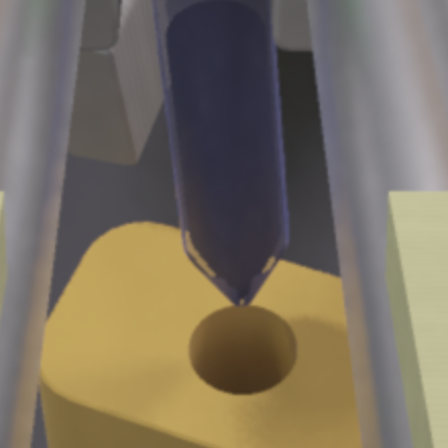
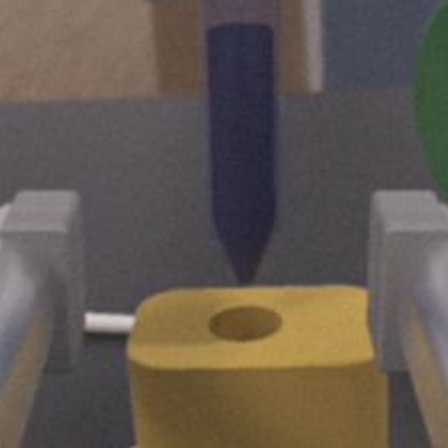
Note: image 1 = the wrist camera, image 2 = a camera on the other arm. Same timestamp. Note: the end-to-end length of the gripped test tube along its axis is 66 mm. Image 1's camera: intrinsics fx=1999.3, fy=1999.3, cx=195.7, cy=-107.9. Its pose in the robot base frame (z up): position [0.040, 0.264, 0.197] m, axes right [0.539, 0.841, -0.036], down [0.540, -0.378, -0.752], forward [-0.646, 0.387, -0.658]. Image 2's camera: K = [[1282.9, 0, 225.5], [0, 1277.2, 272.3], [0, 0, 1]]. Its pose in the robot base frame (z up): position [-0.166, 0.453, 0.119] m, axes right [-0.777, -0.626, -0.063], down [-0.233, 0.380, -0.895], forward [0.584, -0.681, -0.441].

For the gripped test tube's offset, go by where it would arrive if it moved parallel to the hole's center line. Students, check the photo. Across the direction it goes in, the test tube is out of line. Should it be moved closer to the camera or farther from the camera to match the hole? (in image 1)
Closer
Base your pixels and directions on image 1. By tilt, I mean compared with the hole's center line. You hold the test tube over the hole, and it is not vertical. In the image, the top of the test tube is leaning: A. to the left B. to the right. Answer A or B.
A
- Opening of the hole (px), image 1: (243, 348)
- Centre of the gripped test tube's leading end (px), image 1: (241, 296)
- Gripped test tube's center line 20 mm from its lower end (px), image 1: (228, 161)
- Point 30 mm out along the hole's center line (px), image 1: (236, 148)
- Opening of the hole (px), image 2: (245, 323)
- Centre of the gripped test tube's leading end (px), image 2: (245, 284)
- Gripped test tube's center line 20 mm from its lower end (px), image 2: (242, 151)
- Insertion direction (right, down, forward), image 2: [0.06, 0.90, 0.44]
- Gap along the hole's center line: 6.9 mm
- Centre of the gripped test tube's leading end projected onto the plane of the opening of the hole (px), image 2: (248, 327)
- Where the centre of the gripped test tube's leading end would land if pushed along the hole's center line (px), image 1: (243, 338)
